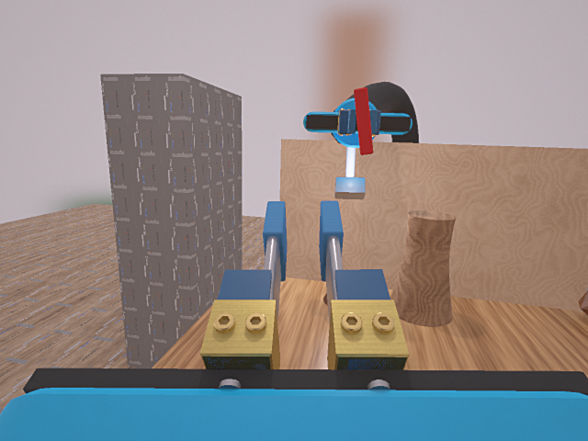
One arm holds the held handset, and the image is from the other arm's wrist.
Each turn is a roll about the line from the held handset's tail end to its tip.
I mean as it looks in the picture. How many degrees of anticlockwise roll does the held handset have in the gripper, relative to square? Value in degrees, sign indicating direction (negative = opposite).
10

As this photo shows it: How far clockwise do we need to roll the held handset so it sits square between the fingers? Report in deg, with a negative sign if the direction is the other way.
10

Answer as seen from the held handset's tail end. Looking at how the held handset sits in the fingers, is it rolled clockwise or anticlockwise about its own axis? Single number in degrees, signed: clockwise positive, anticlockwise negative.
10
